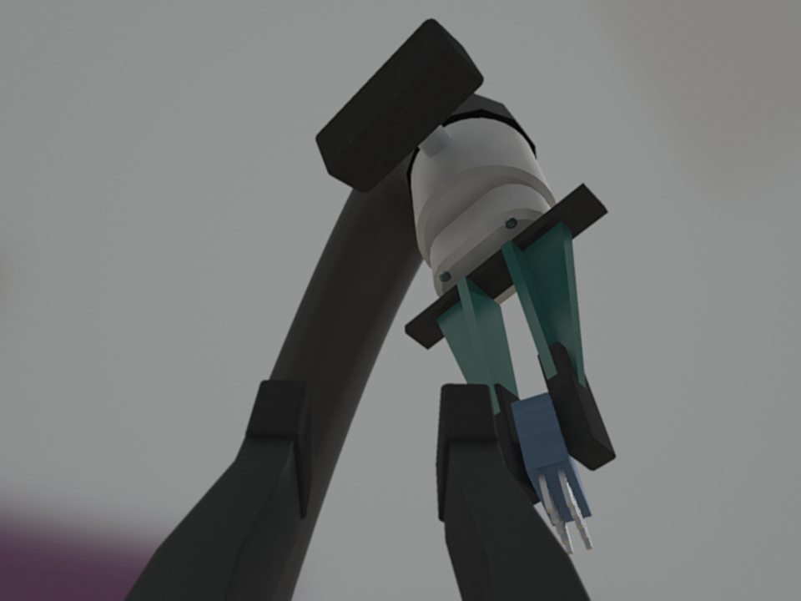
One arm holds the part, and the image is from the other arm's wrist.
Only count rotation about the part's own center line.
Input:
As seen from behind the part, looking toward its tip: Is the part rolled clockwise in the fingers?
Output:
No

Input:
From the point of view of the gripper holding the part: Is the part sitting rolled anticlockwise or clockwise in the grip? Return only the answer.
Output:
Anticlockwise
